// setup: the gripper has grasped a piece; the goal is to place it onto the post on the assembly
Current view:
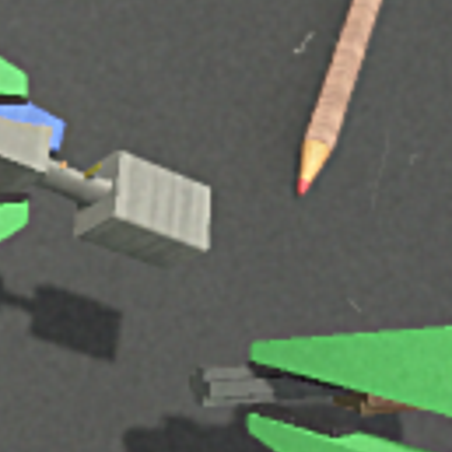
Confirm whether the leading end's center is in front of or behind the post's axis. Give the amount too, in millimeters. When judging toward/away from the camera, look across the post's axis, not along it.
6.4 mm in front

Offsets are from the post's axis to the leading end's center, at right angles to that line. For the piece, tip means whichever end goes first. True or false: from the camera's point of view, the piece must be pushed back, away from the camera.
True

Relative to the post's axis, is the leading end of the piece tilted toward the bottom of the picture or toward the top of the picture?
down

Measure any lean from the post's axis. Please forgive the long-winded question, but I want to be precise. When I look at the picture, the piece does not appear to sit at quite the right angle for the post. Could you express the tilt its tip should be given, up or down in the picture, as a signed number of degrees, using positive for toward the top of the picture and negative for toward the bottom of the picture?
+17.3°

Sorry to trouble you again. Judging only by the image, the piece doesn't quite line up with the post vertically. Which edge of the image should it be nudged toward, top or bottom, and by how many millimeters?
Bottom, 28.1 mm

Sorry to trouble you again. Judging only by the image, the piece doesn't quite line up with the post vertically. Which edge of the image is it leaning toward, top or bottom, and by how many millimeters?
Top, 28.1 mm

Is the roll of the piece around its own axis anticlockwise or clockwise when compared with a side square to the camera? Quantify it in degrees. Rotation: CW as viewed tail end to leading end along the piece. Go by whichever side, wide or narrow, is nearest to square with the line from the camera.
31.0° anticlockwise

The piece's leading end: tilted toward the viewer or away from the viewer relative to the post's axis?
away

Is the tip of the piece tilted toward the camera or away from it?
away

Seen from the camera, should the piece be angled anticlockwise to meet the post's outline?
No
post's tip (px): (199, 386)
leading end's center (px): (188, 229)
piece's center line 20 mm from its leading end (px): (95, 193)
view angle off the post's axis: 56.8°
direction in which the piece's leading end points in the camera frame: [0.85, 0.34, 0.41]
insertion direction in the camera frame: [0.90, 0.04, 0.43]
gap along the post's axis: 5.0 mm
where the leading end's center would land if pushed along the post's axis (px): (211, 229)
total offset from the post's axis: 28.9 mm
